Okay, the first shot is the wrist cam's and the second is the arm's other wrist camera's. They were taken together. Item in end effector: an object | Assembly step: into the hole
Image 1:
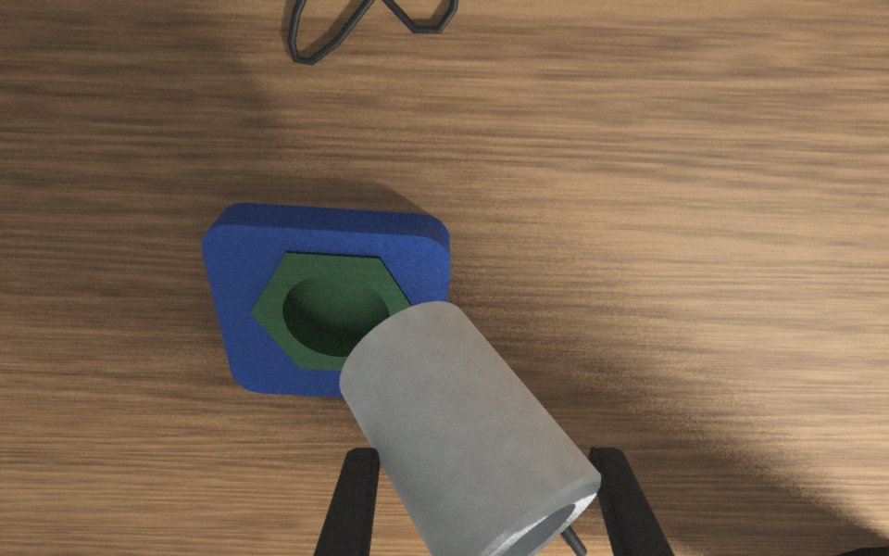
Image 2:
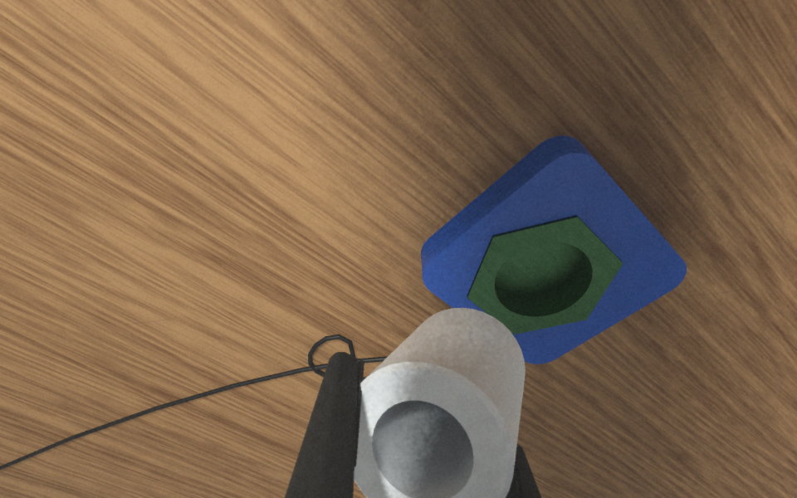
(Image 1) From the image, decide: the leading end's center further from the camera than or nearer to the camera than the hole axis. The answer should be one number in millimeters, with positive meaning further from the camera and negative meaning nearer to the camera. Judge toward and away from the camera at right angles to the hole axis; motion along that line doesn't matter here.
-30.2
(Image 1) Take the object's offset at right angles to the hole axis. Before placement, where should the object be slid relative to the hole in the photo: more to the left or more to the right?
It should be slid more to the left.
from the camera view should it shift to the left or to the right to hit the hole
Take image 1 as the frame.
to the left
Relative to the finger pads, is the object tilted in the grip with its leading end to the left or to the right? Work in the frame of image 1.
Left
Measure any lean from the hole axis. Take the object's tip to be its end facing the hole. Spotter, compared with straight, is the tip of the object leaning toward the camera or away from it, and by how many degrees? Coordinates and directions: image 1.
Toward the camera, 3°
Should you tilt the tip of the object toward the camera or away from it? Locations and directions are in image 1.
away
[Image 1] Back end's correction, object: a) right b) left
b
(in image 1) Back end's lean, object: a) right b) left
a
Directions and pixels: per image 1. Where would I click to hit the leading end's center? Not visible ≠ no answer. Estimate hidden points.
(406, 356)
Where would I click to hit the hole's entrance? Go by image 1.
(336, 318)
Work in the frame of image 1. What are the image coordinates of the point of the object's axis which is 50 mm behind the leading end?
(517, 516)
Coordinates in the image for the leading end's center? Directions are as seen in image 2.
(463, 365)
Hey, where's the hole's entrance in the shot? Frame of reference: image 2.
(543, 281)
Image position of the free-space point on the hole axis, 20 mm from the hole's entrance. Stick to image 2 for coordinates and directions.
(556, 314)
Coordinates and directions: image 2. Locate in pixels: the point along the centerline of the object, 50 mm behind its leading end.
(427, 438)
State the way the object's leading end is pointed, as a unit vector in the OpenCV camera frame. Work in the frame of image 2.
[0.31, -0.09, 0.95]
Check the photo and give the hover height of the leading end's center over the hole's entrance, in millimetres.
45.6 mm
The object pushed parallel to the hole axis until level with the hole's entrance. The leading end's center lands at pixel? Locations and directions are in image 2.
(451, 280)
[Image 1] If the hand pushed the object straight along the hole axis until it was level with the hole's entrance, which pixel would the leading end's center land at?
(414, 265)
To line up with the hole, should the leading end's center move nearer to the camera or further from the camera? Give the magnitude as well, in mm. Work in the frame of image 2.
Further, 13.0 mm
